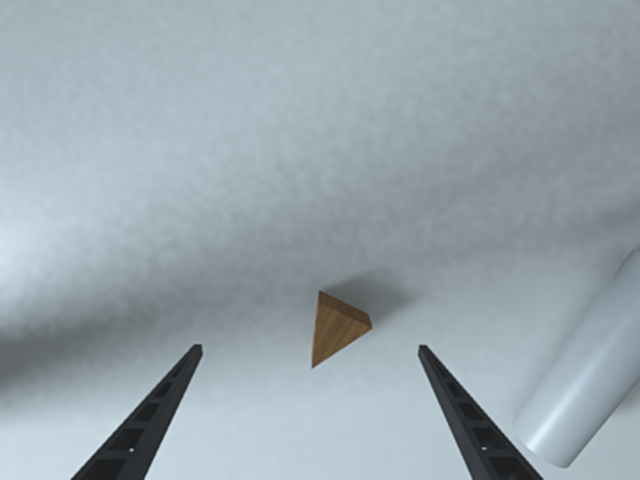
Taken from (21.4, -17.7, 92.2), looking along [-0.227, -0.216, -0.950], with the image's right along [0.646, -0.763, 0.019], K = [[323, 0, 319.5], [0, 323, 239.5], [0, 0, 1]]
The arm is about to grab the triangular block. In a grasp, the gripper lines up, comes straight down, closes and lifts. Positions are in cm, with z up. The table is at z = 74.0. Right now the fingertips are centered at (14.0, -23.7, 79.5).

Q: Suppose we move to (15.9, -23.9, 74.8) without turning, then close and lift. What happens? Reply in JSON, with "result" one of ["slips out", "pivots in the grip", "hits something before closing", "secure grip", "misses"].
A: {"result": "misses"}

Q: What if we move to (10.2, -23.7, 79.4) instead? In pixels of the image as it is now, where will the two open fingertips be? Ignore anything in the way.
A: (159, 398) and (362, 398)

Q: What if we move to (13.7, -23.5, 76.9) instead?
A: (211, 320) and (396, 321)

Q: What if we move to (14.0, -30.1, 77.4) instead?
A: (309, 386) and (485, 386)
